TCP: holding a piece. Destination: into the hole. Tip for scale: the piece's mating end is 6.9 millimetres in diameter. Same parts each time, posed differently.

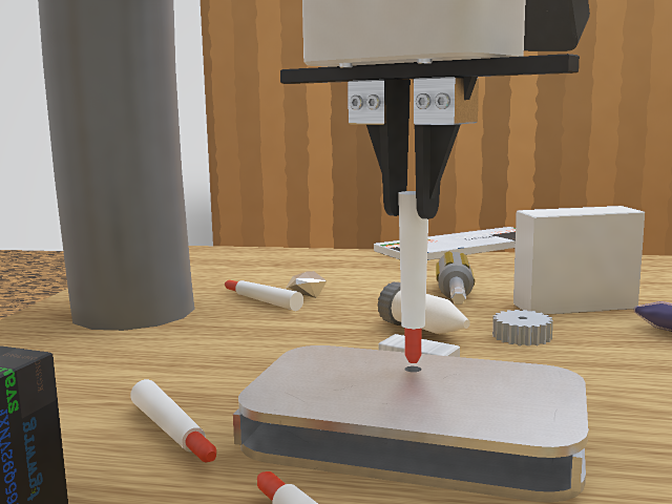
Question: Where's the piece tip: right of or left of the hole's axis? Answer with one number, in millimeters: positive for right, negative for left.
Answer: 0

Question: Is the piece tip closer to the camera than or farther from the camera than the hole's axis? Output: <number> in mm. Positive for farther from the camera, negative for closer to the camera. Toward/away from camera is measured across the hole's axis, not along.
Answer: 0

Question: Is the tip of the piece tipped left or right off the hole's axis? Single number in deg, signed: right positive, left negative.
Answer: 0

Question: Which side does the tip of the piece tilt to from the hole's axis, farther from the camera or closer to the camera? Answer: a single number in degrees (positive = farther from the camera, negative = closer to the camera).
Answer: 0
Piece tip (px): [413, 361]

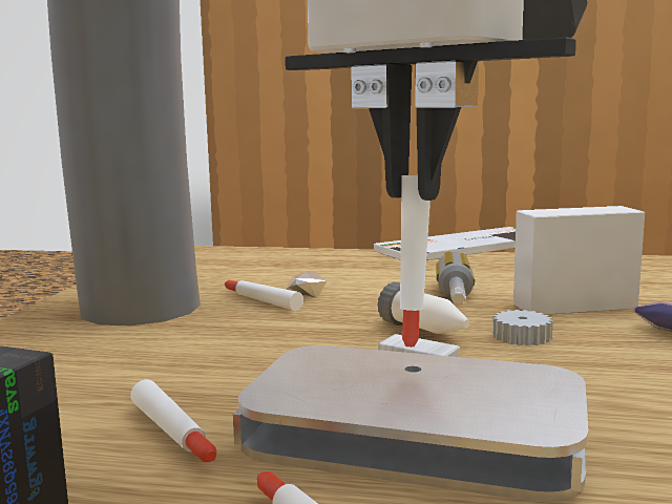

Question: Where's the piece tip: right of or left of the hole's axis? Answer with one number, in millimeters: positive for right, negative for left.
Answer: -1

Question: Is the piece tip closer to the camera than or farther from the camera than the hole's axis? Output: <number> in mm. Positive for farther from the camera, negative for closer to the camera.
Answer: 2

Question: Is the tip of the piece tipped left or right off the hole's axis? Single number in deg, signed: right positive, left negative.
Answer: -2

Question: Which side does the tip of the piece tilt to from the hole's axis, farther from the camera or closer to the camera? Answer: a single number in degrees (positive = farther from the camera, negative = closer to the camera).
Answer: -7
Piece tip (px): [410, 346]

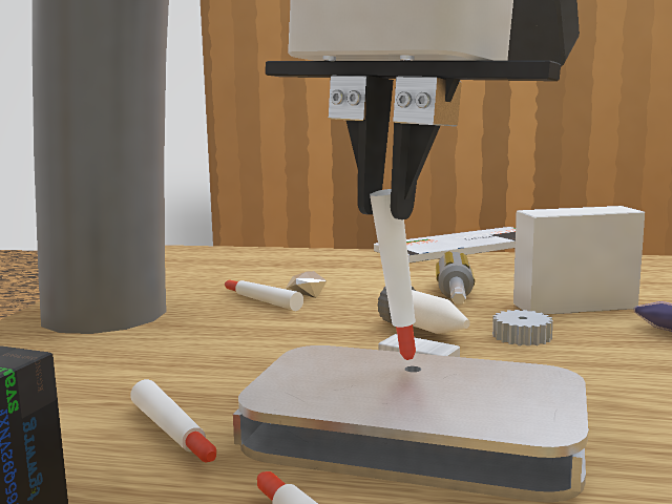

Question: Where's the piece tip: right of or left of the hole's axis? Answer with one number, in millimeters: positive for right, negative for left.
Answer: -2

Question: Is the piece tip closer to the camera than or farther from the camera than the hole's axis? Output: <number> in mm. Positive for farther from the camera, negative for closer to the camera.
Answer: 0

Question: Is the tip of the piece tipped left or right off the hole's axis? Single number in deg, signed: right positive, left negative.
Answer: 8

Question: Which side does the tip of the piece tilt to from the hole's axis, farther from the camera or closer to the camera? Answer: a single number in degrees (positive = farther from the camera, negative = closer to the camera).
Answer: 4
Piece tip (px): [408, 358]

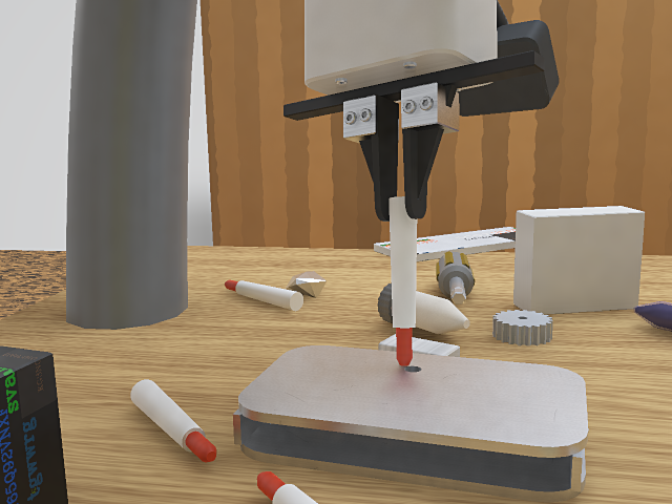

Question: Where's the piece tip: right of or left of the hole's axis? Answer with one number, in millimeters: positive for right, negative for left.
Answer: -4

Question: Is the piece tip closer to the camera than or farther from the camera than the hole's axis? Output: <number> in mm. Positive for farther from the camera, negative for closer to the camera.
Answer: 2

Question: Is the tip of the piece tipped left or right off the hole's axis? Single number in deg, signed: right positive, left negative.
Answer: 1

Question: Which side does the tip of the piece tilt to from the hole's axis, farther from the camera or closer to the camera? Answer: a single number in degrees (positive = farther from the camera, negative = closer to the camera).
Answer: -16
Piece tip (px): [404, 365]

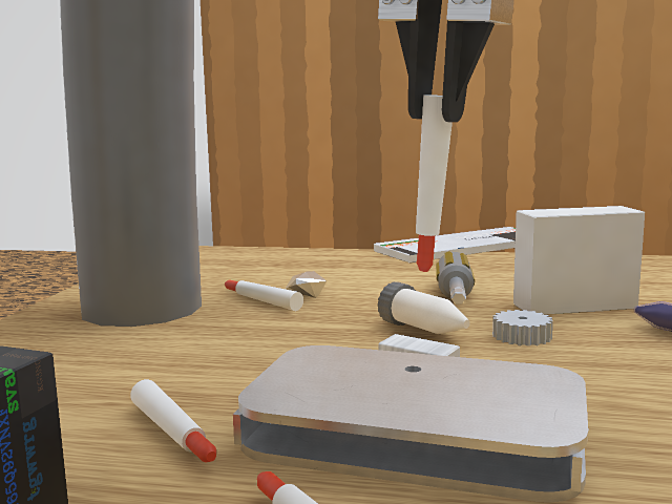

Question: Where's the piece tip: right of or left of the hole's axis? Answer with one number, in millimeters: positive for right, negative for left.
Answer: 4

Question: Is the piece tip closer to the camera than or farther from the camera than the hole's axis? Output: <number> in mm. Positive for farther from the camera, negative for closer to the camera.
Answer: 6

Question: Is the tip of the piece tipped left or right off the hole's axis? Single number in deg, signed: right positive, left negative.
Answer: -4

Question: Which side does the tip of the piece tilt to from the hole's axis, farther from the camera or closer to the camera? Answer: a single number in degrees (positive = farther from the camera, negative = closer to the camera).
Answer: 2
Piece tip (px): [424, 270]

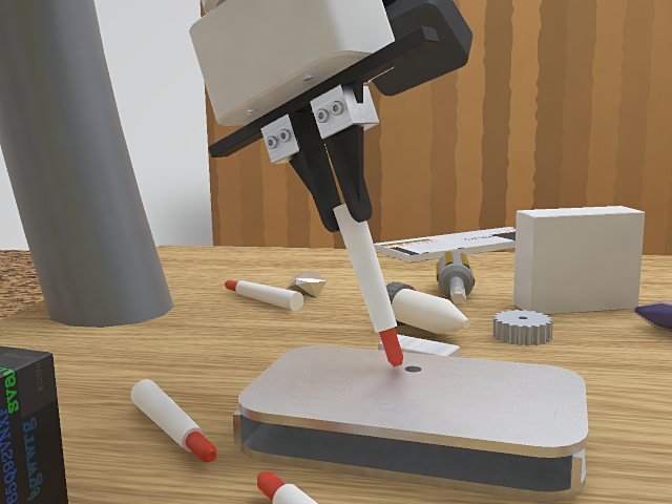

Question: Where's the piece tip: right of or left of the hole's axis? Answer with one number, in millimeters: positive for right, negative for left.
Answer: -6

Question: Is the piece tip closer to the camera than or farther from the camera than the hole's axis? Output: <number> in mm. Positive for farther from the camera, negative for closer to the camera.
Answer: 0

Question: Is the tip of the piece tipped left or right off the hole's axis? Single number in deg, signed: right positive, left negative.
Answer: 18

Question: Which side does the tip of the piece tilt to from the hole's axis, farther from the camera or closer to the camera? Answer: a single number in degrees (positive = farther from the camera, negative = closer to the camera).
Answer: -13
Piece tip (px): [397, 365]

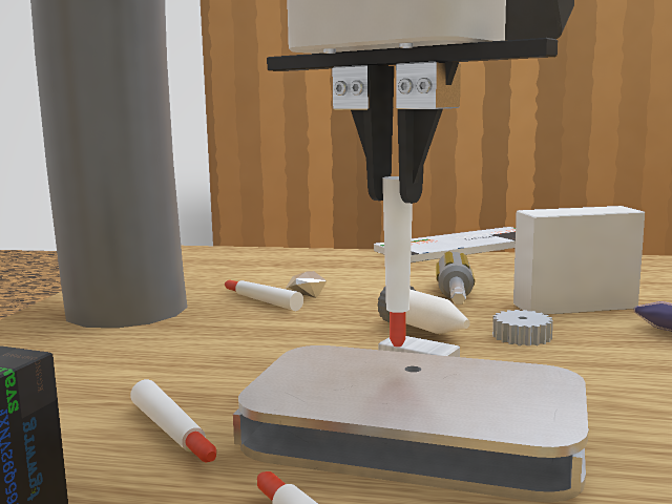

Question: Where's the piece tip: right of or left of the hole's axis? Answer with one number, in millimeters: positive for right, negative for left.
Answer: -7

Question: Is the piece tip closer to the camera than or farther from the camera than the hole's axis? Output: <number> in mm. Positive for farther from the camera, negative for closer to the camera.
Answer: 4

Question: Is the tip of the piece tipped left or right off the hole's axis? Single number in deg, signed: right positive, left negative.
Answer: 0

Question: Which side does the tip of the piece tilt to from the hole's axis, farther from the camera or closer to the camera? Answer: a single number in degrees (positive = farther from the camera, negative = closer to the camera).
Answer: 0
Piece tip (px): [397, 345]

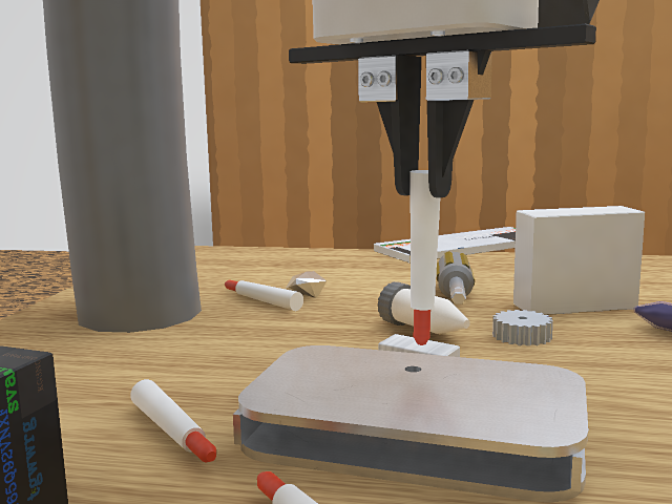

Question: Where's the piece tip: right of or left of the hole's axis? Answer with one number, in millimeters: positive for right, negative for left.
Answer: 3

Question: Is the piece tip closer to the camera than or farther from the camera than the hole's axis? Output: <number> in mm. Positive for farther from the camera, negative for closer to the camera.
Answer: -2

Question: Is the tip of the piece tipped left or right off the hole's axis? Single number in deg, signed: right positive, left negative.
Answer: -1

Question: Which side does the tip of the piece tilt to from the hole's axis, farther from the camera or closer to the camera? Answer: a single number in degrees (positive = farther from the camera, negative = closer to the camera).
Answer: 1
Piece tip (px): [421, 343]
